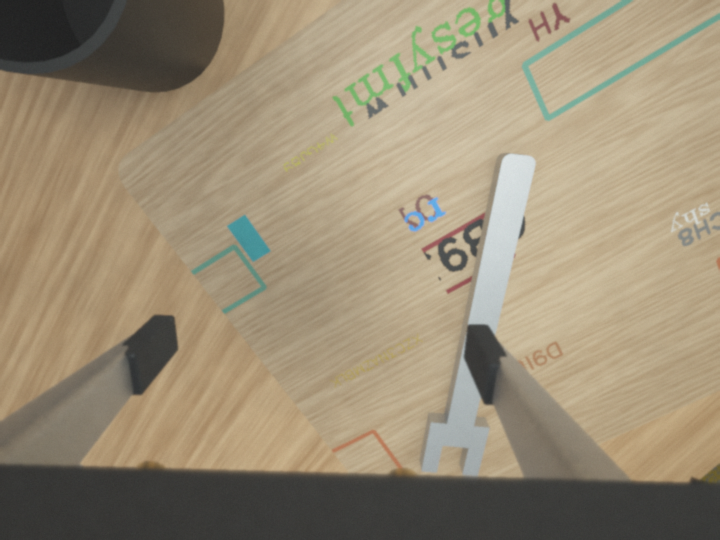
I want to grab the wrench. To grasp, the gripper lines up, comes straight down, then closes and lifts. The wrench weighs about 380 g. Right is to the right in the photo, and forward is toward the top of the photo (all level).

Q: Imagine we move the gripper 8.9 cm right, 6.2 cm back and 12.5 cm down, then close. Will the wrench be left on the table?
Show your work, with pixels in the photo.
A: Open fingertips: (416, 328) and (553, 332)
Their height above the table: 0.6 cm
Way in: clear.
The fingers overlap it by 0.4 cm from their tips.
Width at the pads: 1.8 cm
Once gripped, the pads press on it about 5° from head-on.
Weight: about 380 g
Center of mass: (474, 346), 1.2 cm horizontally from the middle of where it's gripped
The pads can hold that.
Answer: No.

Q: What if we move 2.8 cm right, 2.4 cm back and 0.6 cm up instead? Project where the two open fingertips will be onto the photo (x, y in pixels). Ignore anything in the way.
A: (272, 412) and (553, 419)

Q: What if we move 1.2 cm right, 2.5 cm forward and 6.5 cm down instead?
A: (260, 208) and (461, 214)

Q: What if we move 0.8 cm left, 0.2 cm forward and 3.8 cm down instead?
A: (197, 280) and (422, 287)

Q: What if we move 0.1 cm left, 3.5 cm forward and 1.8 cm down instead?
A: (180, 204) and (456, 213)

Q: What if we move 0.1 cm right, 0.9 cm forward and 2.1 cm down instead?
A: (202, 279) and (456, 287)

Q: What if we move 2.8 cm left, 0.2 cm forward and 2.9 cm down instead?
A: (131, 290) and (368, 297)

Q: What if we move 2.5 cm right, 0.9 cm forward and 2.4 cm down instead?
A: (274, 276) and (524, 284)
